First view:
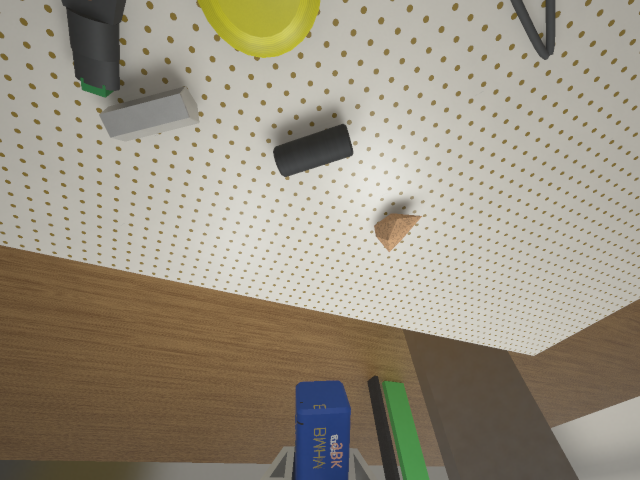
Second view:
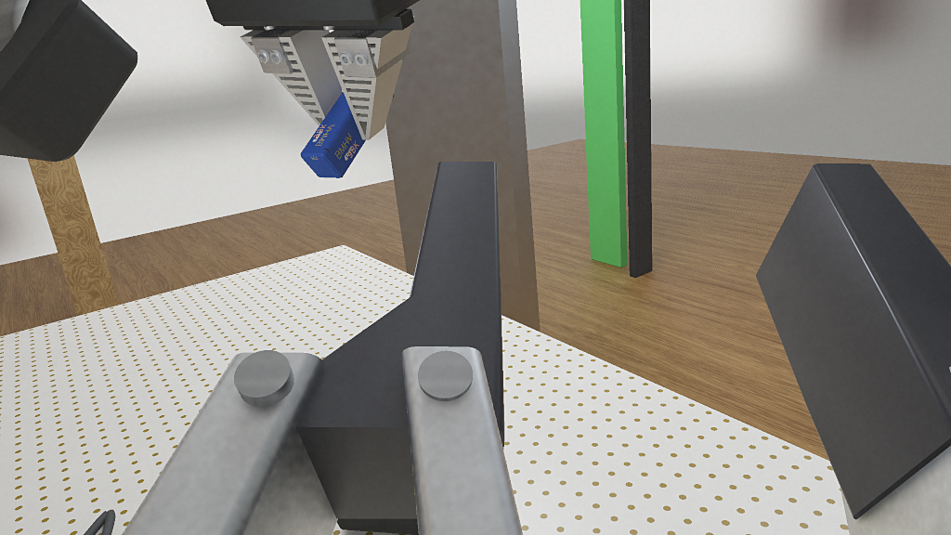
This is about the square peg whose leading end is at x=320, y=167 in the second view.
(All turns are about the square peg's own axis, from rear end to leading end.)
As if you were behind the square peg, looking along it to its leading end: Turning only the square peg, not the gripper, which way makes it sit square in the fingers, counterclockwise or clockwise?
counterclockwise

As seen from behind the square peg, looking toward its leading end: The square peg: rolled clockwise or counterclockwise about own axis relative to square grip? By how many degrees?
7° clockwise

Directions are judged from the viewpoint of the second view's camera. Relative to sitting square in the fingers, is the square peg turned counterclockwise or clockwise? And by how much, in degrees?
7° counterclockwise

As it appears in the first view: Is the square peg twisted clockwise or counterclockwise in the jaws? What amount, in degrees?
7° counterclockwise
